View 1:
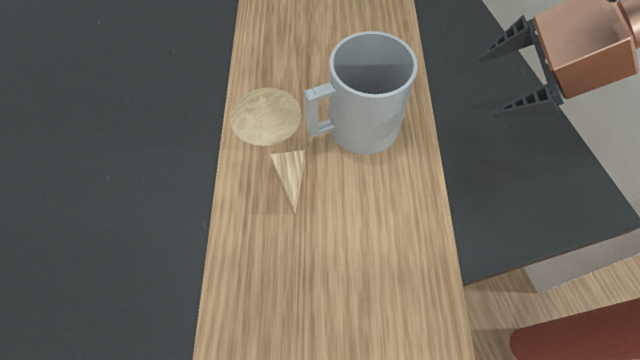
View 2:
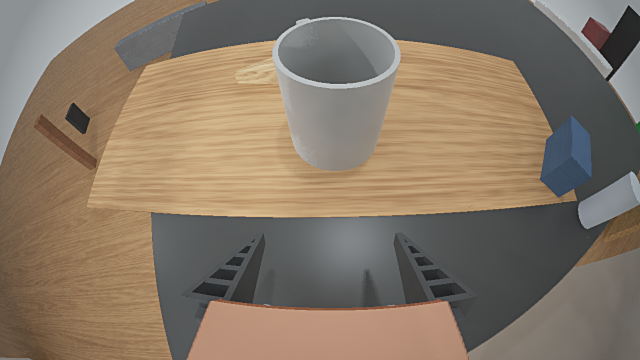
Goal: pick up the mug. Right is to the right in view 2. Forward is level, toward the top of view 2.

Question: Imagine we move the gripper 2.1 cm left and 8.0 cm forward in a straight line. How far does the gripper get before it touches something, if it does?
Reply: About 7.5 cm
